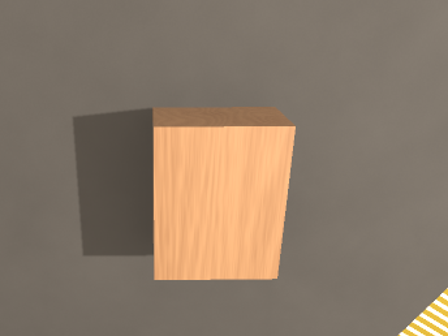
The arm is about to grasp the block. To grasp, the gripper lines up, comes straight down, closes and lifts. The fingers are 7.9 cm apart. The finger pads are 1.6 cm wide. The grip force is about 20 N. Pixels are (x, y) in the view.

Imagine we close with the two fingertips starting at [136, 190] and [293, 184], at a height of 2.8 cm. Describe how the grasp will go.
It's held firmly, and lifts cleanly.
